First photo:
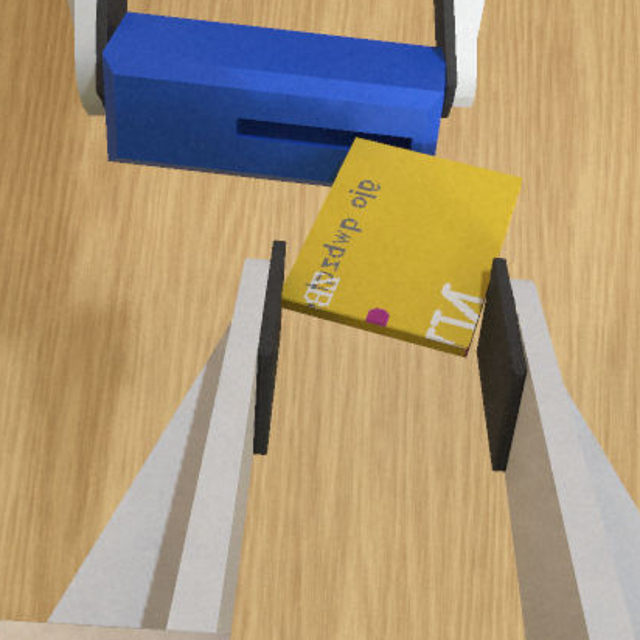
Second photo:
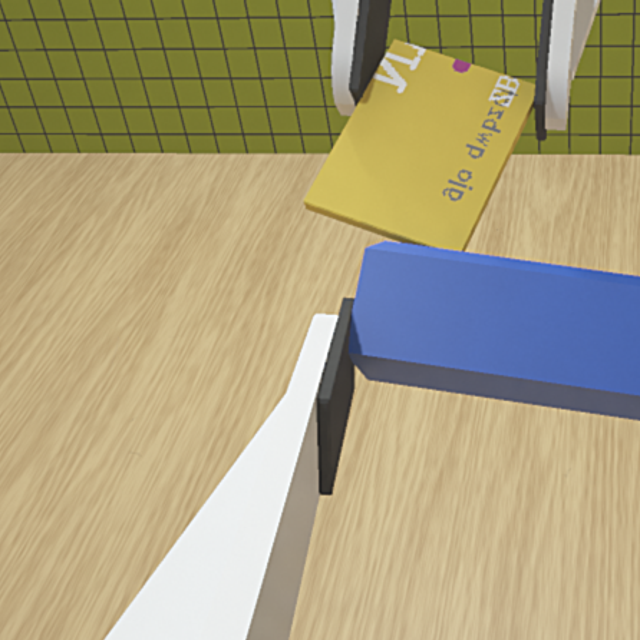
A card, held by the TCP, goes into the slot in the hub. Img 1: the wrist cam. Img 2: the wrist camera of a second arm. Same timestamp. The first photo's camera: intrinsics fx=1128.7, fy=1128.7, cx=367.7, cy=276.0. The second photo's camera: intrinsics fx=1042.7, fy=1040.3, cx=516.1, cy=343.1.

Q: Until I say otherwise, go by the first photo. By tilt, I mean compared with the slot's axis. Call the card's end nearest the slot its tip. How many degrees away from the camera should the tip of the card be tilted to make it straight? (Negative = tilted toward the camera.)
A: 11°

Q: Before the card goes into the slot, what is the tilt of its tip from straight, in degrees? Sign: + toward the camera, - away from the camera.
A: +11°

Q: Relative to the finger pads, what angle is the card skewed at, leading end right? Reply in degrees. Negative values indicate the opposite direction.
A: 16

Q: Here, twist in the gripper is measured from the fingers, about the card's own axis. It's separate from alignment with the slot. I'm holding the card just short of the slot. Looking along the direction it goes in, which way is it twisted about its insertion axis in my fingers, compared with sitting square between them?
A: Counterclockwise

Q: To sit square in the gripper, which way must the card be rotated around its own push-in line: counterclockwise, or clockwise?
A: It must be rotated clockwise, by 2 degrees.

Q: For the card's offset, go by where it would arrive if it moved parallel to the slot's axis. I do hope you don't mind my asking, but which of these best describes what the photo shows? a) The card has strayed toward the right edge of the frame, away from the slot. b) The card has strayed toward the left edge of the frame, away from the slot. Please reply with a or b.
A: a

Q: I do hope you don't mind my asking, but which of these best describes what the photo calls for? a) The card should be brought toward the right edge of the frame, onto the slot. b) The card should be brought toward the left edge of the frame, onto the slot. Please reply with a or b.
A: b
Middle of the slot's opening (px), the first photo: [323, 137]
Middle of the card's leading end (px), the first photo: [437, 162]
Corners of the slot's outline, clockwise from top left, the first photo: [236, 117], [412, 138], [410, 157], [236, 137]
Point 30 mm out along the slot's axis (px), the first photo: [298, 259]
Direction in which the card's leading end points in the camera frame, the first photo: [0.29, -0.69, 0.66]
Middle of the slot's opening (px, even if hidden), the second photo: [491, 269]
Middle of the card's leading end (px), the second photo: [380, 232]
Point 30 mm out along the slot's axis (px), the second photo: [524, 76]
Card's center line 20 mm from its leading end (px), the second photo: [436, 125]
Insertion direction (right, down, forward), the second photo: [-0.16, 0.96, -0.23]
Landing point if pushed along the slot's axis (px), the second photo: [376, 253]
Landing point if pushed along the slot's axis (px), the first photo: [438, 150]

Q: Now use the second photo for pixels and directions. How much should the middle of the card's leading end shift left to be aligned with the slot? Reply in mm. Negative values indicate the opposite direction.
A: -16.1
